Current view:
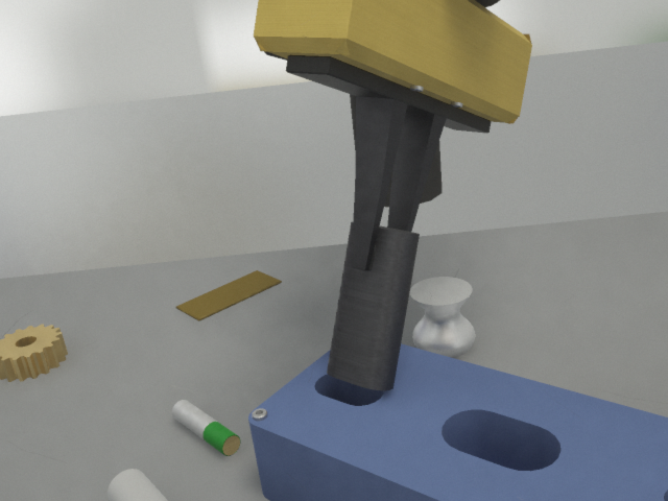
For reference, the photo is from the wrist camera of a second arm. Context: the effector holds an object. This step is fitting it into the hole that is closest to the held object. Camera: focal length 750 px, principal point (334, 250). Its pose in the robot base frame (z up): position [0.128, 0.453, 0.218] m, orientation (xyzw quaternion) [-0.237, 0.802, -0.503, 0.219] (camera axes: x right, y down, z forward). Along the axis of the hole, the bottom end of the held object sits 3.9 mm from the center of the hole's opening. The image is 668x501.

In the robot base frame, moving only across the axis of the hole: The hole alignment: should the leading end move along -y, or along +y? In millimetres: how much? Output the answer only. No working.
+y, 2.7 mm
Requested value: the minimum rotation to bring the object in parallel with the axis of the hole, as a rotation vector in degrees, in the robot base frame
[-24, 1, 0]
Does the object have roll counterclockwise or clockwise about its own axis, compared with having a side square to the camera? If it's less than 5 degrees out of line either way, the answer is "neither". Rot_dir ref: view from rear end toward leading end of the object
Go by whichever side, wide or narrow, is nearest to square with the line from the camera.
clockwise
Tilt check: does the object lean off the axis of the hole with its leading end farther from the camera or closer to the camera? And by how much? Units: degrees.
closer, 18 degrees
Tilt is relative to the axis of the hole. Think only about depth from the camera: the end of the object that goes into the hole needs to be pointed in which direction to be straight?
Away from the camera
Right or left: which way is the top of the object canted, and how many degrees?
Right, 16 degrees
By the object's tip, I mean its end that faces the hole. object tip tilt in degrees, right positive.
-16
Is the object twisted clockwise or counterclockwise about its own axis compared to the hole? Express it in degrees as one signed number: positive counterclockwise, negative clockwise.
+1
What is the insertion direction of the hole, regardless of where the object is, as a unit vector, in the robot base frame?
[0.00, 0.00, -1.00]
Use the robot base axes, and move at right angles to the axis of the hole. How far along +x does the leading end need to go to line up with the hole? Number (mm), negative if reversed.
+4.2
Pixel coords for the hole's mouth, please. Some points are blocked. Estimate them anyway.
(348, 388)
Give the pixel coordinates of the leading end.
(359, 379)
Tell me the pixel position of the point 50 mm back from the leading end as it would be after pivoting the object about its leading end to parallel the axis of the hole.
(347, 272)
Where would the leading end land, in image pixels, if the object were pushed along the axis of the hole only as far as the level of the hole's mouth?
(360, 387)
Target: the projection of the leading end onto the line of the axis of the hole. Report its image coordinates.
(347, 380)
